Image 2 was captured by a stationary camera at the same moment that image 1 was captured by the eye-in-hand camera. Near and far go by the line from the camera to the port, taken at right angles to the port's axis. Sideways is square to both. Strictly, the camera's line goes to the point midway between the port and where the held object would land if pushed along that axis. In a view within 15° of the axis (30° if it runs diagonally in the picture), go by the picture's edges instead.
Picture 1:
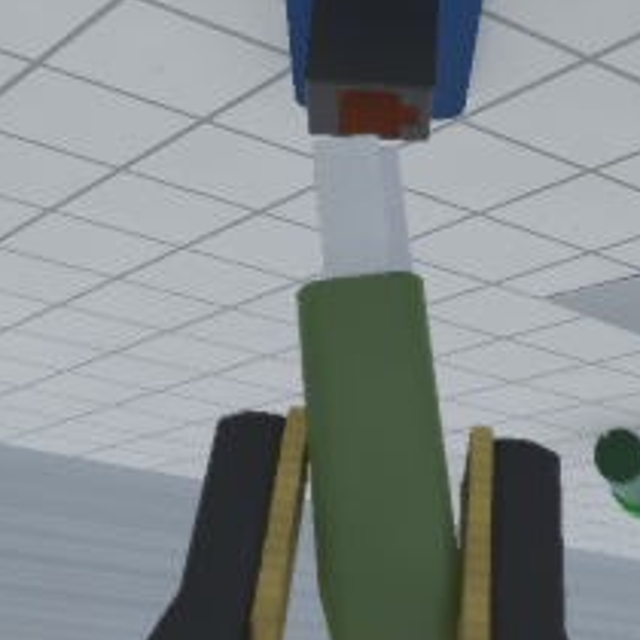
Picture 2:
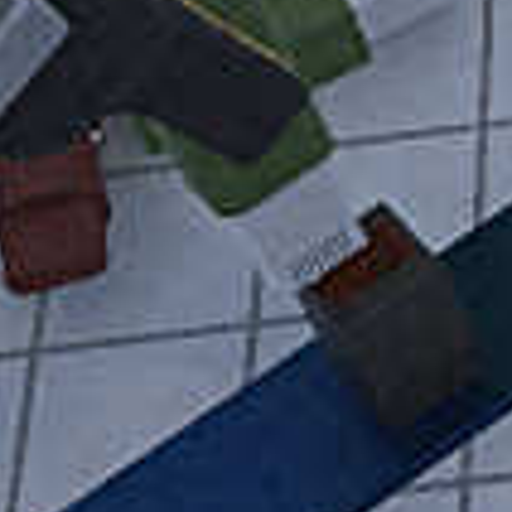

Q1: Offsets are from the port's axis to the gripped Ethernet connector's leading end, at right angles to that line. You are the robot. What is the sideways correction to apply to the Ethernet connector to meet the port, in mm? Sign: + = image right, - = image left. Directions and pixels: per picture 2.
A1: +5 mm
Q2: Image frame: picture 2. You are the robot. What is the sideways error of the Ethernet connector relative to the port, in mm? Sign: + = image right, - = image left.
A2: -5 mm
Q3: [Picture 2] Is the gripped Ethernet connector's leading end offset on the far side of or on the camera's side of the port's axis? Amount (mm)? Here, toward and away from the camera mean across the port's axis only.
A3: camera's side, 3 mm
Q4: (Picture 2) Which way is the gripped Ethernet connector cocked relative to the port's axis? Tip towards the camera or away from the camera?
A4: towards
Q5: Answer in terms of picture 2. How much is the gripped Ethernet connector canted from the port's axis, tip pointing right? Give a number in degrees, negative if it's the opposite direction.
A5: 2.5
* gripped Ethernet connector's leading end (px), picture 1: (345, 158)
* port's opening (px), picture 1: (368, 113)
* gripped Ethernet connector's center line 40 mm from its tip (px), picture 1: (387, 573)
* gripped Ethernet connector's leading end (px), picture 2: (314, 258)
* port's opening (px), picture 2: (362, 264)
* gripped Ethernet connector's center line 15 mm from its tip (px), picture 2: (262, 166)
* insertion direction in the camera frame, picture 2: [0.12, 0.56, 0.82]
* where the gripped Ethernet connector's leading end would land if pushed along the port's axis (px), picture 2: (334, 298)
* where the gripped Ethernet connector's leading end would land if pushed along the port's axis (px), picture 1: (350, 92)
